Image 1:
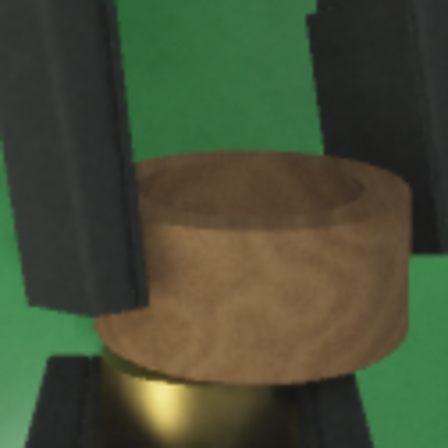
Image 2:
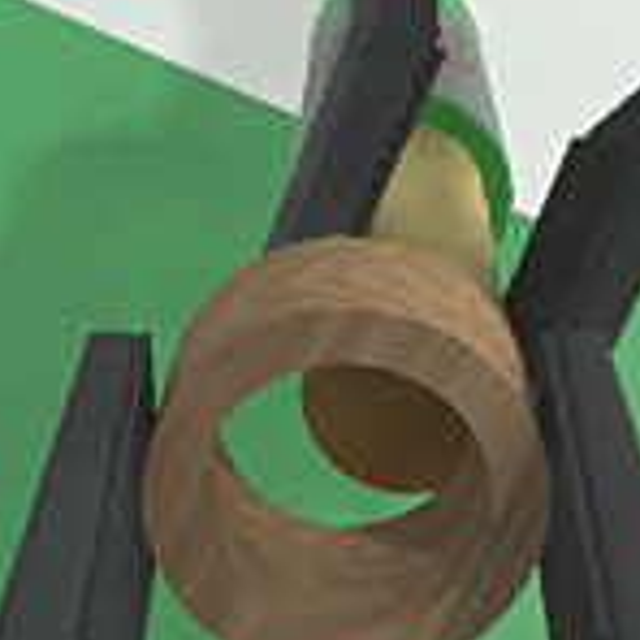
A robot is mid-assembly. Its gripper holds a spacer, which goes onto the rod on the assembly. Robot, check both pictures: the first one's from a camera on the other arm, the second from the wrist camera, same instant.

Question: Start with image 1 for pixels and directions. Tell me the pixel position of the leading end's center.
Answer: (250, 320)
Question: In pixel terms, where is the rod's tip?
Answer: (199, 348)
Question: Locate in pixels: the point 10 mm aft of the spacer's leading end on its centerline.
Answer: (250, 225)
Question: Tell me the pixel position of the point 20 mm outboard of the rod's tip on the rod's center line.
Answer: (199, 152)
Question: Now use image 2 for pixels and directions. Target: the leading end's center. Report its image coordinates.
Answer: (346, 406)
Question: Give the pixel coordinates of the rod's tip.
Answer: (410, 397)
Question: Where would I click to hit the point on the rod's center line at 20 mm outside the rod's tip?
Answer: (416, 541)
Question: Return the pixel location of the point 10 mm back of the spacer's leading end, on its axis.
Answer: (346, 470)
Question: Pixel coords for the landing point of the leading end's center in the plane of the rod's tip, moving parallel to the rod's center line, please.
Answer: (346, 393)
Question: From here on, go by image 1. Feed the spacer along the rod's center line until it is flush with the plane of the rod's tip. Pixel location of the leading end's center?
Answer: (250, 340)
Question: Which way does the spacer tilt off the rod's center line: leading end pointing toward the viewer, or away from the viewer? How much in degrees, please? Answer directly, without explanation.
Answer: away, 2.6°
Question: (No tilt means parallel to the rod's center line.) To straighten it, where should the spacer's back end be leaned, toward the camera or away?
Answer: It should be leaned away from the camera.
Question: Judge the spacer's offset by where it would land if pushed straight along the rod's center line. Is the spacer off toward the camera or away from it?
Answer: away
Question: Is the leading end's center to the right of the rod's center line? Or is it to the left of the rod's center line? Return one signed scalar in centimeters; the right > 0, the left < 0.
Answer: +0.5
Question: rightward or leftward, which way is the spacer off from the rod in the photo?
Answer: rightward
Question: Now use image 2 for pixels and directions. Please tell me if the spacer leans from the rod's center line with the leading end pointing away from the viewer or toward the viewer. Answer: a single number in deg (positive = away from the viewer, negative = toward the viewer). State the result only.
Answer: +2.3
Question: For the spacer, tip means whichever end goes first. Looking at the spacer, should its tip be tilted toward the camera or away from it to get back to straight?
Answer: toward
